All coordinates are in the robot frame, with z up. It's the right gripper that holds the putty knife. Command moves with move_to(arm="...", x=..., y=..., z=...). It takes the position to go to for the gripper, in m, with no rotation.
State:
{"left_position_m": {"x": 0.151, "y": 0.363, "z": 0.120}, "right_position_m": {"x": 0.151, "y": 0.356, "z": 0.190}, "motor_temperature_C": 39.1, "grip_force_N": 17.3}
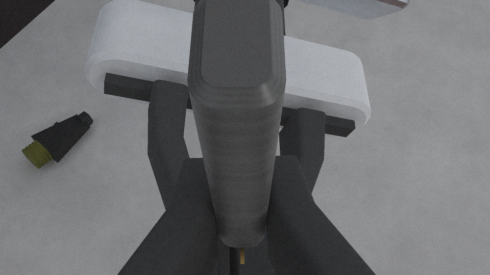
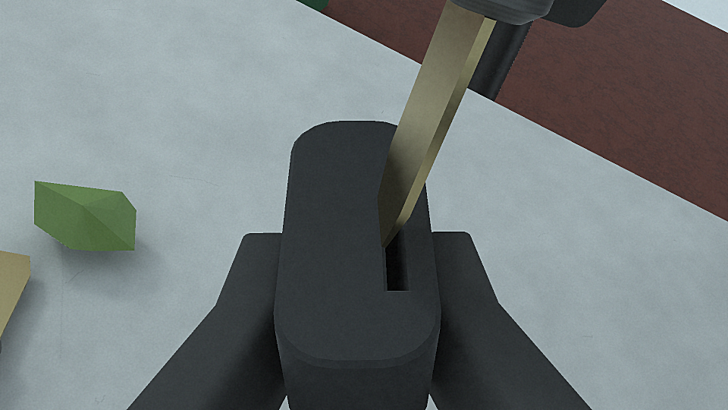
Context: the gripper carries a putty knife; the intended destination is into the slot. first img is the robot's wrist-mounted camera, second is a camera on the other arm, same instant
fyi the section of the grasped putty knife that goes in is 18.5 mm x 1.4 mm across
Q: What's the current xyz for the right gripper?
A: {"x": 0.151, "y": 0.356, "z": 0.190}
